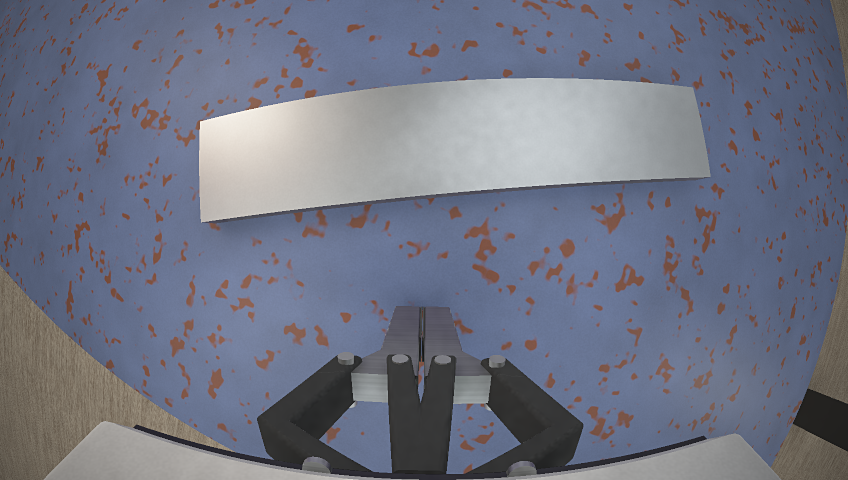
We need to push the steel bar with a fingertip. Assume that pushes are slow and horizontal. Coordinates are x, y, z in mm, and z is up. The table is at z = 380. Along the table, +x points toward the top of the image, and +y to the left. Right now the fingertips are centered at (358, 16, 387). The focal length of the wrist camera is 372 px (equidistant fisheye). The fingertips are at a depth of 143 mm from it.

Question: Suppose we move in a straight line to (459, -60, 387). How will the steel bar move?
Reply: It slides, and turns counterclockwise by about 20° (seen from above).

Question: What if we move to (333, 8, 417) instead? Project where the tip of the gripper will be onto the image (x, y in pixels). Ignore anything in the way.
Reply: (447, 411)

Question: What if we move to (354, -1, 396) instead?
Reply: (467, 333)
